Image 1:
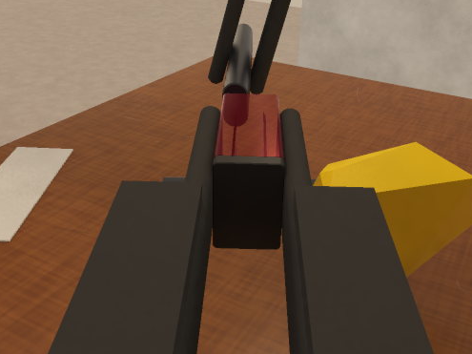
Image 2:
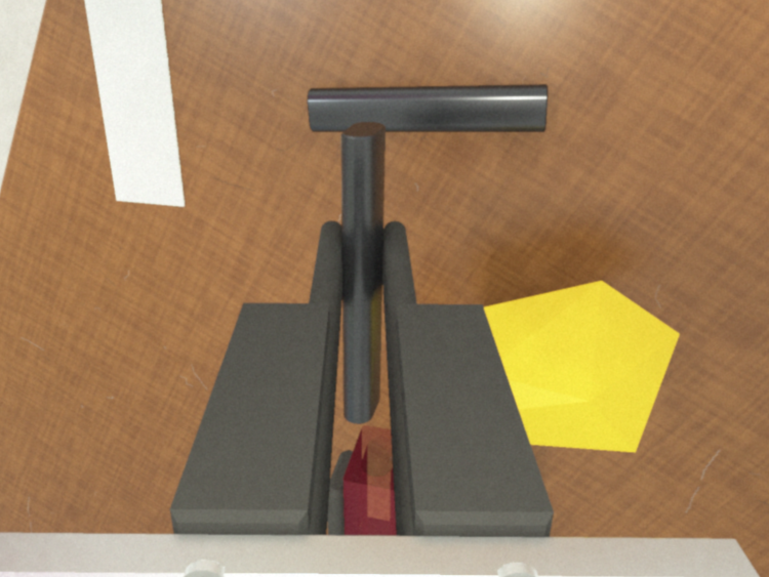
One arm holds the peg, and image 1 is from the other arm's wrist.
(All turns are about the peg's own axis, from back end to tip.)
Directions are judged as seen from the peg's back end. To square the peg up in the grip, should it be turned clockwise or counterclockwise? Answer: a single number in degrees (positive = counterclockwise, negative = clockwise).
16

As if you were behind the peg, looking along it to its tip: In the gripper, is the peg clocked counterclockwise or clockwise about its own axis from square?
Clockwise

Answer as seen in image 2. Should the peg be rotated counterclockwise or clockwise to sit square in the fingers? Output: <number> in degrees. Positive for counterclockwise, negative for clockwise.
16
